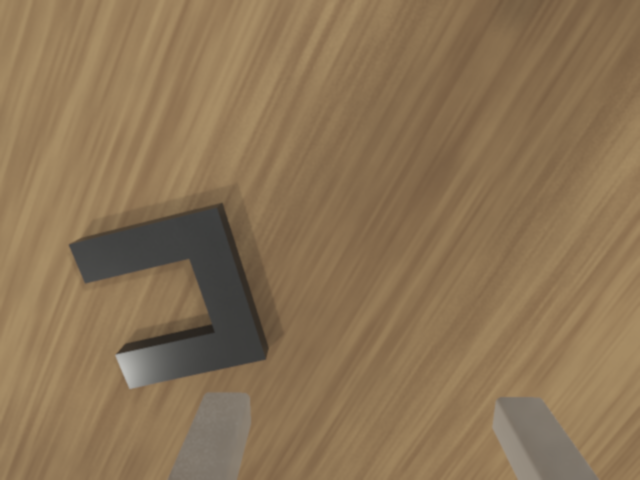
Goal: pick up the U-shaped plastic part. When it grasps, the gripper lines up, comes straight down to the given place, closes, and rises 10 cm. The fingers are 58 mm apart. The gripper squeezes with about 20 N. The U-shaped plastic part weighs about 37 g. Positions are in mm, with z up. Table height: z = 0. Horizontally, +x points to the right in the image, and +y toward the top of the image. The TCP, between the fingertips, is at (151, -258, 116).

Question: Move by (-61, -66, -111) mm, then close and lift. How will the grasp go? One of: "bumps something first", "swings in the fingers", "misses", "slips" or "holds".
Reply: bumps something first

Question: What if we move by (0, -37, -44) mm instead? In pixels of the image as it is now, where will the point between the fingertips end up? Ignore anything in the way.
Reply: (357, 420)
